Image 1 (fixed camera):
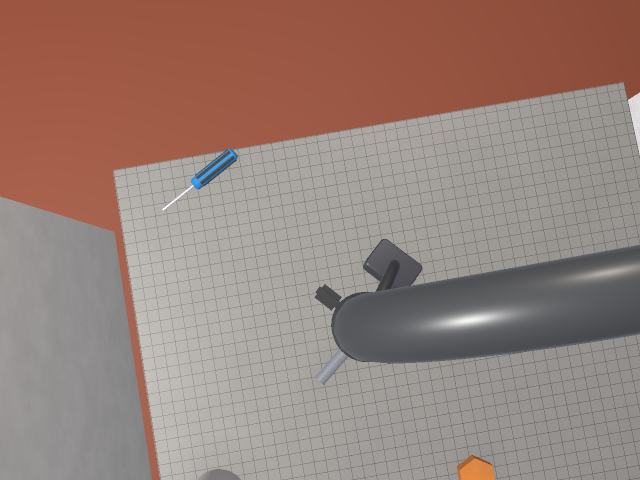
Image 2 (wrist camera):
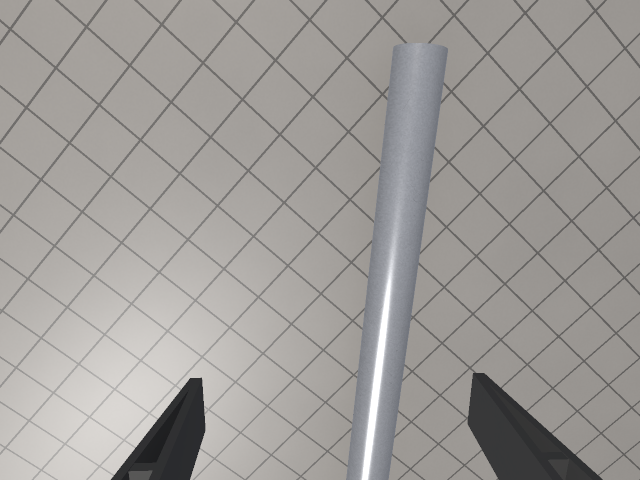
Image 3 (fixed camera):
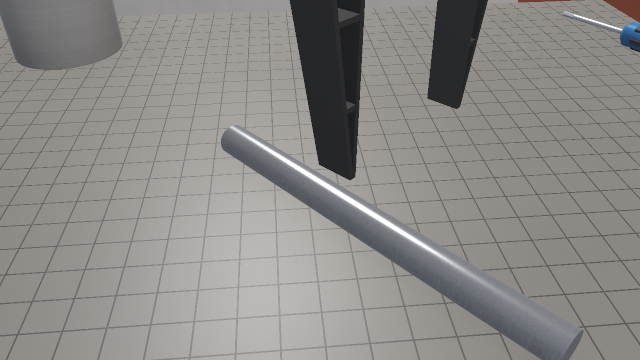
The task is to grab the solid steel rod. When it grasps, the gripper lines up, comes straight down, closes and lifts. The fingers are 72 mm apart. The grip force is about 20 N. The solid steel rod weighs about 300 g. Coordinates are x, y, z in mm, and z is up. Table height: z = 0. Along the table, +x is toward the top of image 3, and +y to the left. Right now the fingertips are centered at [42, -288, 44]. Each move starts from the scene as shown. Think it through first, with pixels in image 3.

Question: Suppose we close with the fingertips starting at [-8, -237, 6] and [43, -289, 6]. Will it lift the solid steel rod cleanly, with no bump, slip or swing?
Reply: Open fingertips: [270, 283] and [389, 203]
Their height above the table: 6 mm
Way in: clear.
The fingers overlap it by 11 mm from their tips.
Width at the pads: 15 mm
Once gripped, the pads press on it head-on.
Weight: about 300 g
Center of mass: [362, 219], 1 mm horizontally from the middle of where it's gripped
The pads can hold that.
Answer: Yes

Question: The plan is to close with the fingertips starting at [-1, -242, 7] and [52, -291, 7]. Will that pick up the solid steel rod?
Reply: Open fingertips: [283, 269] and [392, 189]
Their height above the table: 7 mm
Way in: clear.
The fingers overlap it by 9 mm from their tips.
Width at the pads: 16 mm
Once gripped, the pads press on it head-on.
Weight: about 300 g
Center of mass: [362, 219], 4 mm horizontally from the middle of where it's gripped
The pads can hold that.
Answer: Yes.

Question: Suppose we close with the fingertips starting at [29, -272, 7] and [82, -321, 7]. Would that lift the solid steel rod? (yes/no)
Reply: Open fingertips: [355, 219] and [443, 154]
Their height above the table: 7 mm
Way in: a finger hits the solid steel rod at [370, 211].
Answer: no

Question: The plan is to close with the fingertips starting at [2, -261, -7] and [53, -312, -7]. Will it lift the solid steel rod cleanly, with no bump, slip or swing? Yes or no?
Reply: Open fingertips: [331, 288] and [433, 211]
Their height above the table: -7 mm
Way in: a finger hits the table at [339, 290].
Answer: No

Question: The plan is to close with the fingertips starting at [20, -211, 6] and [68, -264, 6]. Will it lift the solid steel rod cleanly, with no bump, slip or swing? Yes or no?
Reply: Open fingertips: [213, 236] and [335, 171]
Their height above the table: 6 mm
Way in: clear.
The fingers overlap it by 10 mm from their tips.
Width at the pads: 17 mm
Once gripped, the pads press on it head-on.
Weight: about 300 g
Center of mass: [362, 219], 37 mm horizontally from the middle of where it's gripped
The pads can hold that.
Answer: Yes
